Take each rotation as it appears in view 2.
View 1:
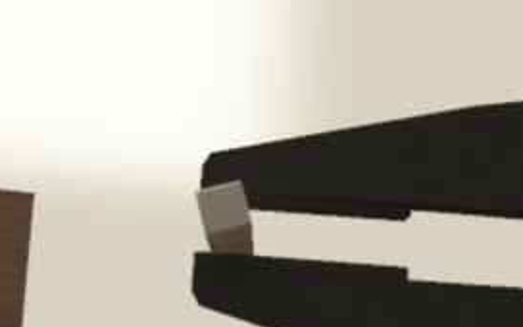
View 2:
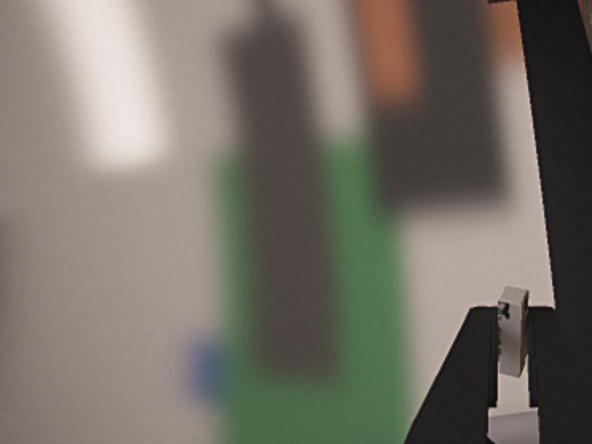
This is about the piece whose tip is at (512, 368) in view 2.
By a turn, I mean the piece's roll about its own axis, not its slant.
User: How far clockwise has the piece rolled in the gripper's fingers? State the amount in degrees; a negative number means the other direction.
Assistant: 18
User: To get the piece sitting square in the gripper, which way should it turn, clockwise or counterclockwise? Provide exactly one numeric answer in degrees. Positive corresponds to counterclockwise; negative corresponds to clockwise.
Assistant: 18
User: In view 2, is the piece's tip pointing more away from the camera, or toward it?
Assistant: away
